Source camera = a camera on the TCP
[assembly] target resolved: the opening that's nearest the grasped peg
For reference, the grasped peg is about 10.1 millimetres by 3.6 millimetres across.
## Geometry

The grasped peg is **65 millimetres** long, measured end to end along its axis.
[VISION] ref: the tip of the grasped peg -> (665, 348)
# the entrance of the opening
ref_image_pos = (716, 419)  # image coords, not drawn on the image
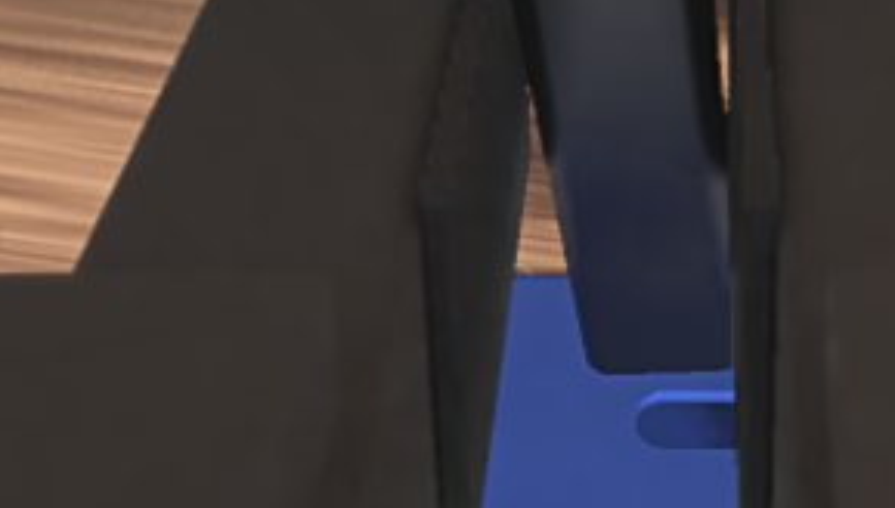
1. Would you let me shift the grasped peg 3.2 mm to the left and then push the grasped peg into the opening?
Not yet. That move goes the wrong way. Tilt the grasped peg's back end 4° to the right, pivoting on its tip. Move the grasped peg 3.2 mm to the right. Then push it straight in.

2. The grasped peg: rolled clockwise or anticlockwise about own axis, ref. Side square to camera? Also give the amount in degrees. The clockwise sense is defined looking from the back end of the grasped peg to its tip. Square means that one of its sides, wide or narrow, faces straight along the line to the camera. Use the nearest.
8° clockwise
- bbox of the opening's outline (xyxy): [635, 391, 797, 448]
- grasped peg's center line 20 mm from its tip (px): (637, 161)
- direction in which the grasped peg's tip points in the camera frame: [0.07, 0.62, 0.79]
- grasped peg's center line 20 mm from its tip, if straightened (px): (662, 162)
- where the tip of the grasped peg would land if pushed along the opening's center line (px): (666, 418)
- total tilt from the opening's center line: 4°
